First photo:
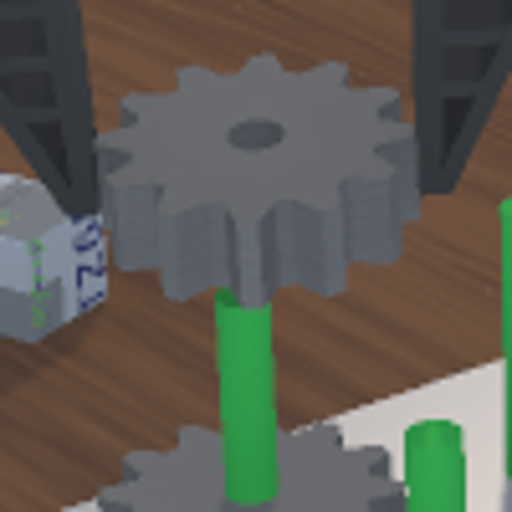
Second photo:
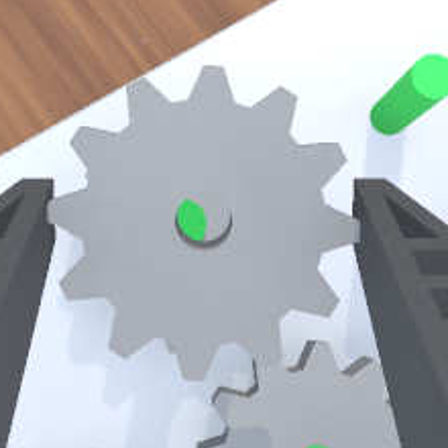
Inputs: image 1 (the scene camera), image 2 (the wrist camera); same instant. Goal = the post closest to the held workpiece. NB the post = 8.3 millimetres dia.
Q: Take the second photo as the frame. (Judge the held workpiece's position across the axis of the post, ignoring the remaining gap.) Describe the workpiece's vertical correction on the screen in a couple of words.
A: Move it down
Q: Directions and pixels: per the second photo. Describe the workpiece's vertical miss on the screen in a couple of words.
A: Too far up
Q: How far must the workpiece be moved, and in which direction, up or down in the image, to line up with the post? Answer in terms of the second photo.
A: 1 mm down
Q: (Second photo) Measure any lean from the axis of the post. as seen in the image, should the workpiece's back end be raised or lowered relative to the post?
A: it should be raised.
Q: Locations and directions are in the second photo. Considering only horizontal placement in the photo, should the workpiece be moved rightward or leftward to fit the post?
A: It should be moved leftward.
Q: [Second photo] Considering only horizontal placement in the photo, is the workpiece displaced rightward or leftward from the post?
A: It's displaced rightward.
